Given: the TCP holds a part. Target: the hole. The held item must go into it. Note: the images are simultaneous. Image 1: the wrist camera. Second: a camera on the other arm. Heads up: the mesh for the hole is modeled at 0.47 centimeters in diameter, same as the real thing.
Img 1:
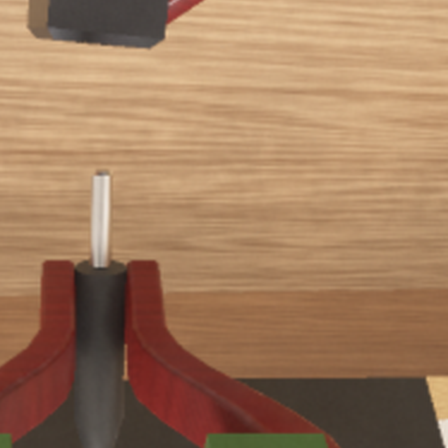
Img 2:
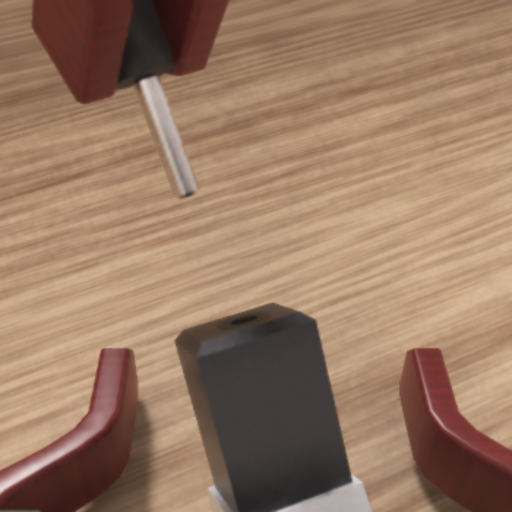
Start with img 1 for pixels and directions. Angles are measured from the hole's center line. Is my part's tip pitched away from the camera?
No.
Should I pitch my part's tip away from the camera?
Yes.
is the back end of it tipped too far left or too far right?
right
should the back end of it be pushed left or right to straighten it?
left
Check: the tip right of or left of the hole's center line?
Right
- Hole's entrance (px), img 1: (90, 43)
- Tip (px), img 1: (102, 170)
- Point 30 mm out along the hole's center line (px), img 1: (74, 217)
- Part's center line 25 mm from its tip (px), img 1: (100, 302)
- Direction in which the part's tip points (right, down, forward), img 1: [0.00, -0.95, -0.32]
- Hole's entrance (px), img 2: (243, 320)
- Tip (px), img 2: (188, 196)
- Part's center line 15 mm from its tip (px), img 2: (151, 97)
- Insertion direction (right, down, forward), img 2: [0.24, 0.94, 0.24]
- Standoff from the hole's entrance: 0.0211 m
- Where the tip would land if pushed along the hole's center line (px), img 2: (223, 328)
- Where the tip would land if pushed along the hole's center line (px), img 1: (114, 45)
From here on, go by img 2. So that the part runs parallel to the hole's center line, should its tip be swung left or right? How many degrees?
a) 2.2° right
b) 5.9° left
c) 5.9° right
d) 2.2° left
b
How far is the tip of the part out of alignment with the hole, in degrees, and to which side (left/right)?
5.9 degrees, right
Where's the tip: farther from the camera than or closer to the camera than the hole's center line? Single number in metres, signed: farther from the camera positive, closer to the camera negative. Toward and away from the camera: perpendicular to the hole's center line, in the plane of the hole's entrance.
-0.0022
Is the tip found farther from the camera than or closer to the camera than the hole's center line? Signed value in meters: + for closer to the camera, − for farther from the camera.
0.0022
